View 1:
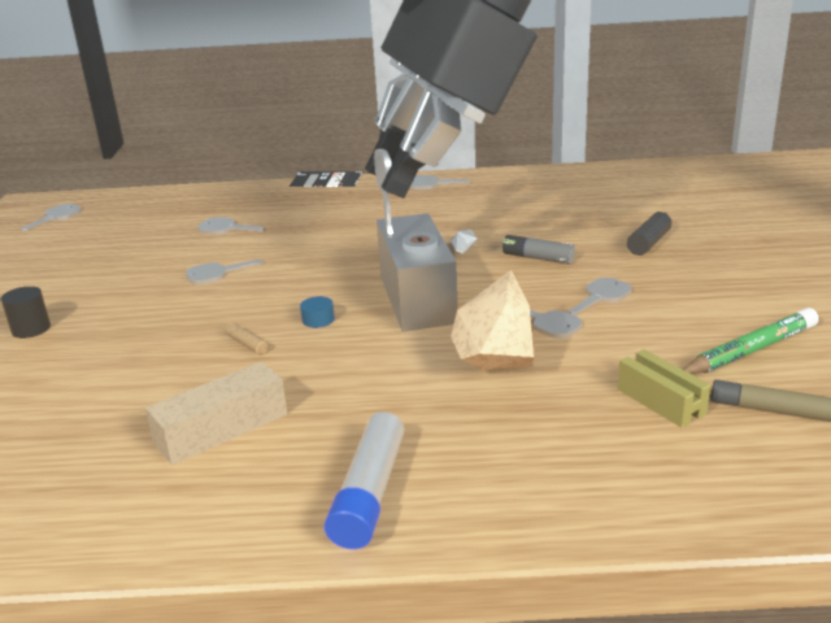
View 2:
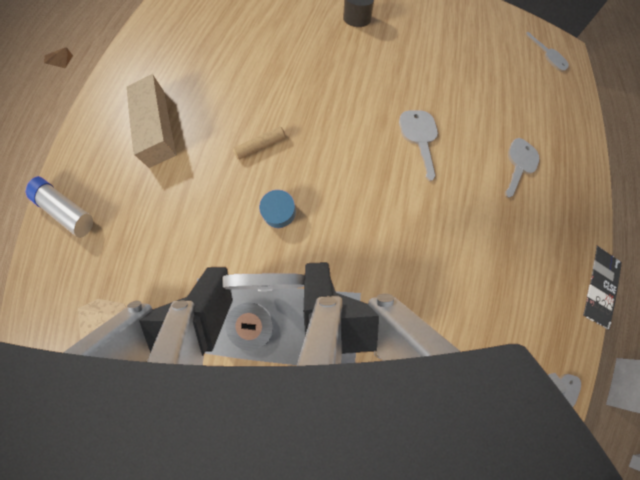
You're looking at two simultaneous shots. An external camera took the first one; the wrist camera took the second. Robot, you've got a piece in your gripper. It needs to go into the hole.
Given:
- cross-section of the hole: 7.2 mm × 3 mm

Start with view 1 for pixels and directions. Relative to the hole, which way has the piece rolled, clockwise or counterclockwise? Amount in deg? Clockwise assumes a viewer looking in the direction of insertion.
Counterclockwise, 7.3°

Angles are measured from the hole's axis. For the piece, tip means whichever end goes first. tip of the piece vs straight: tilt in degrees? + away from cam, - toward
-9.3°

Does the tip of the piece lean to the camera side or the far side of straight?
It leans to the camera side, by 9.3°.

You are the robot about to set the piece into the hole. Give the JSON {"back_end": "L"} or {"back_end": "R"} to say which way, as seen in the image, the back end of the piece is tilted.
{"back_end": "L"}

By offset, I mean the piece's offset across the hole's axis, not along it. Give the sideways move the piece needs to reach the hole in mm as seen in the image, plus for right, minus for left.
+19 mm

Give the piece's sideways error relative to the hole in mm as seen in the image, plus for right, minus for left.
-19 mm
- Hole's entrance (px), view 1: [419, 239]
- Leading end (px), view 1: [389, 237]
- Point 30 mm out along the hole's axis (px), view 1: [417, 194]
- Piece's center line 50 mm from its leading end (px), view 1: [382, 158]
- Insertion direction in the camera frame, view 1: [0.05, 0.88, 0.48]
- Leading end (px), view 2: [264, 288]
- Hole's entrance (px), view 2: [248, 326]
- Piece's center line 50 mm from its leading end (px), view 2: [263, 280]
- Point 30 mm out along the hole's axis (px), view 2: [231, 330]
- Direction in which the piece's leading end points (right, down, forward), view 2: [-0.16, 0.17, 0.97]
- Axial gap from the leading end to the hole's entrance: 1 mm
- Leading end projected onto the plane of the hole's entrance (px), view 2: [265, 289]
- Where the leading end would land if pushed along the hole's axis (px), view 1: [390, 239]
